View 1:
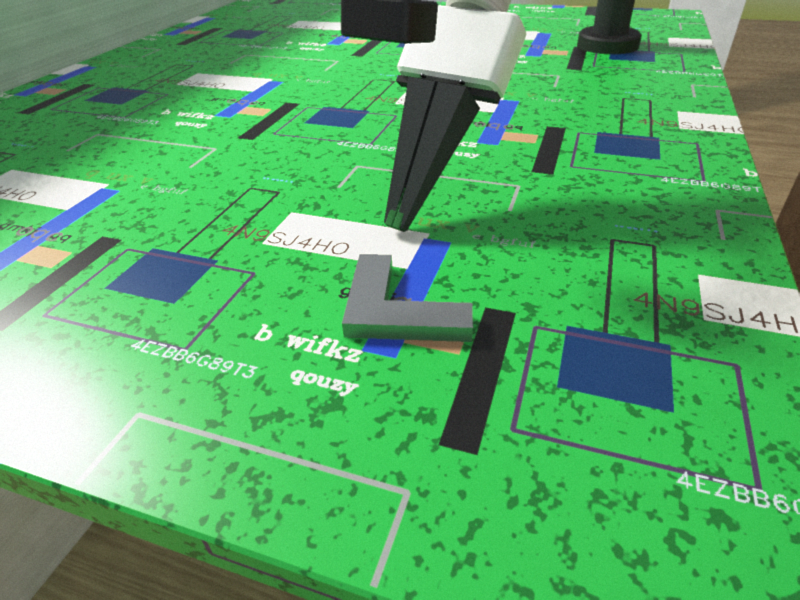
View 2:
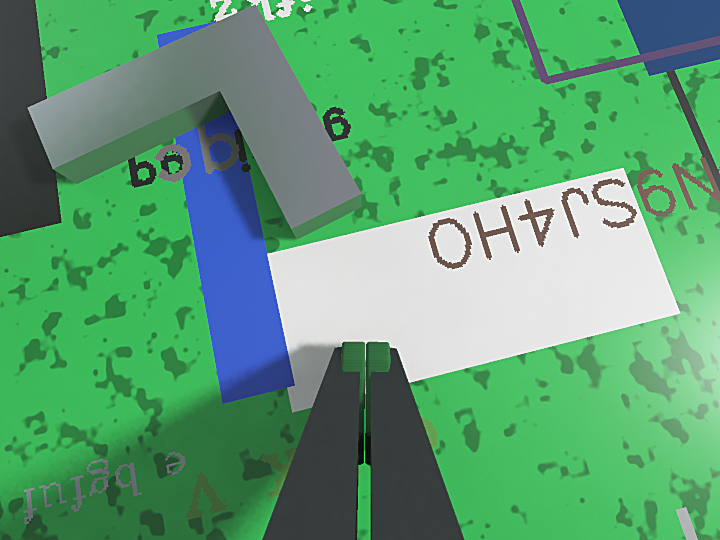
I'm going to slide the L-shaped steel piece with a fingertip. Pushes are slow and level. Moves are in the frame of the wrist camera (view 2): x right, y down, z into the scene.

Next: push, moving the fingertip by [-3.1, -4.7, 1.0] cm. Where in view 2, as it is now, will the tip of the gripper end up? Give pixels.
[268, 201]

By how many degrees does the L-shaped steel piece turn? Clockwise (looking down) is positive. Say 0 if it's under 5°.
0
